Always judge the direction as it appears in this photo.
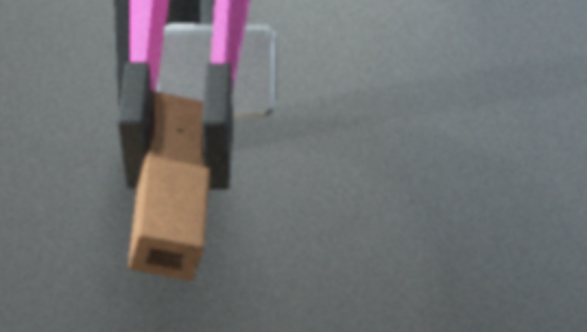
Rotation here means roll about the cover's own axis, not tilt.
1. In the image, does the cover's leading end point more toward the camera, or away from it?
toward
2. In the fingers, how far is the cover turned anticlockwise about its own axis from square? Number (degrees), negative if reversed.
-15.6
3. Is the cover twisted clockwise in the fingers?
yes
